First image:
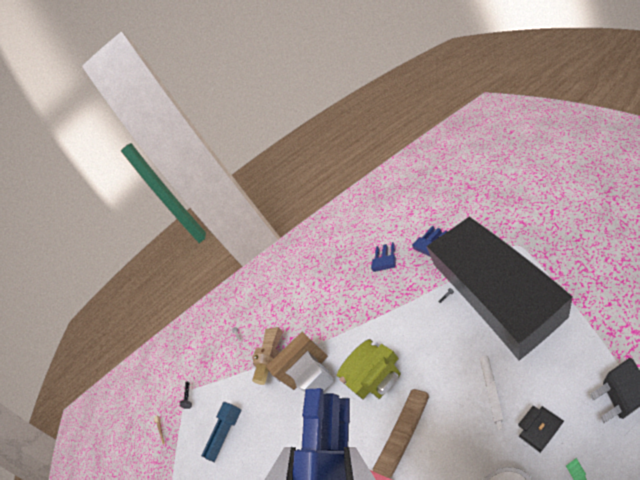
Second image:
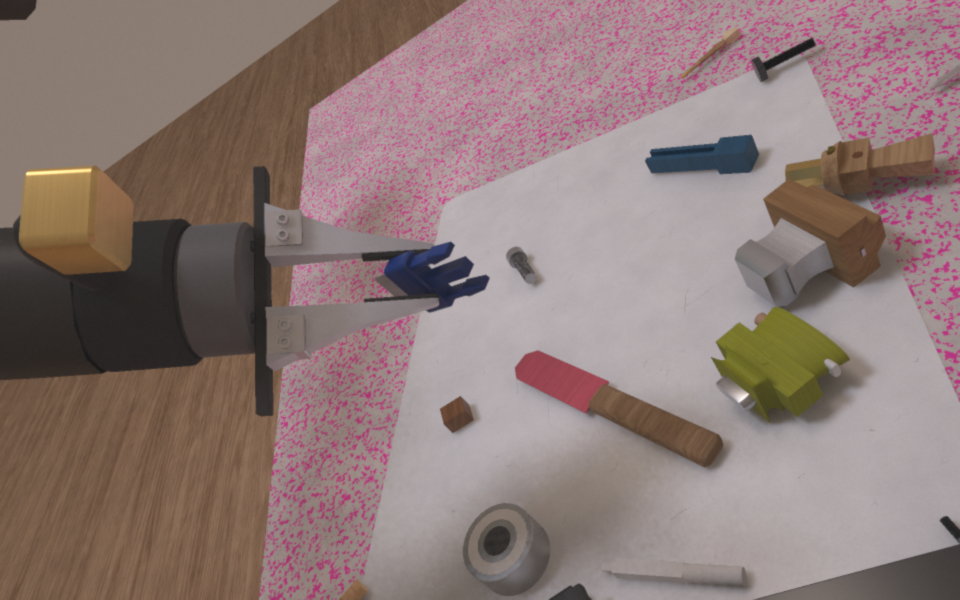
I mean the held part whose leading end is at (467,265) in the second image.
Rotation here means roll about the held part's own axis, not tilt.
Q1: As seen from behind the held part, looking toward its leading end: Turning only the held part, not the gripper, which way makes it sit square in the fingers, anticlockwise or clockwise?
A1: clockwise
